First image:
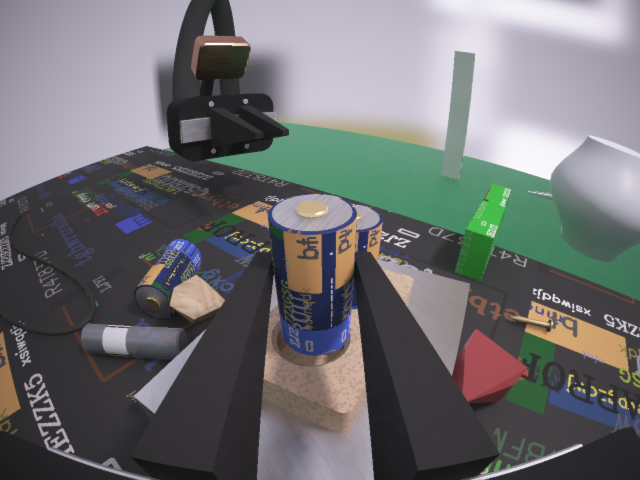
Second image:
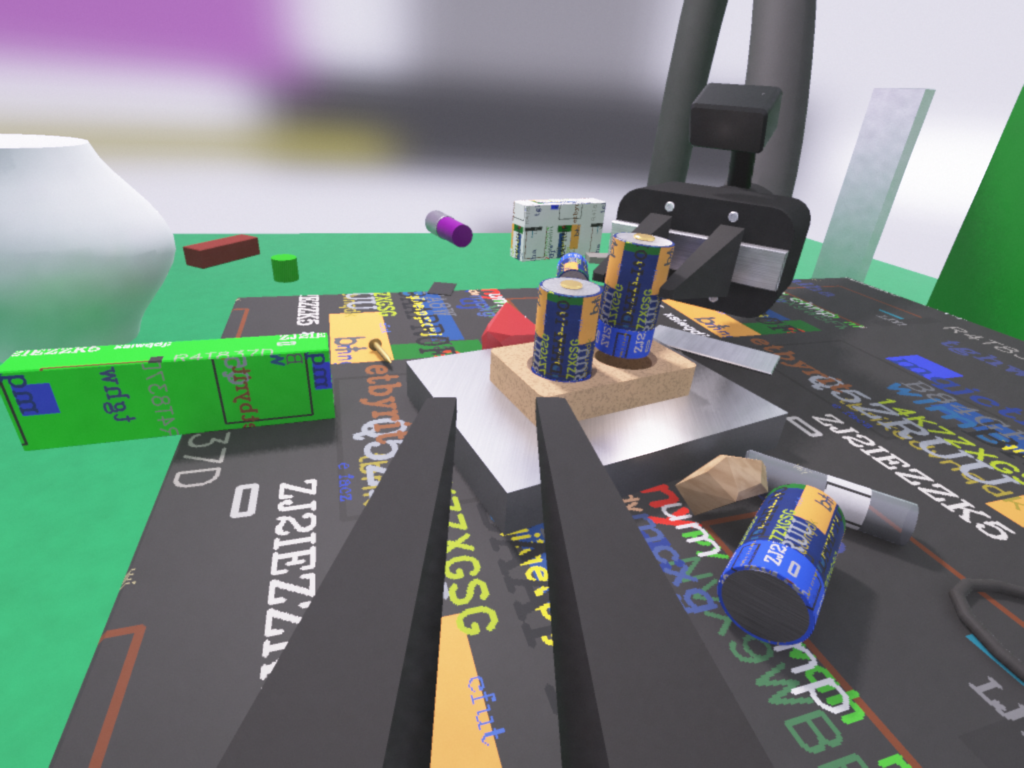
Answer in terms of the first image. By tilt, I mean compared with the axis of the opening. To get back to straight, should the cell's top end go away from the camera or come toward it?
Away
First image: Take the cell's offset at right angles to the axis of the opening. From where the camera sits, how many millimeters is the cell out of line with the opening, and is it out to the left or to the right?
2 mm, to the right
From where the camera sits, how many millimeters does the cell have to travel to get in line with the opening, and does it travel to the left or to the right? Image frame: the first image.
2 mm, to the left
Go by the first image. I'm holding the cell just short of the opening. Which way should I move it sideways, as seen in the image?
Left.
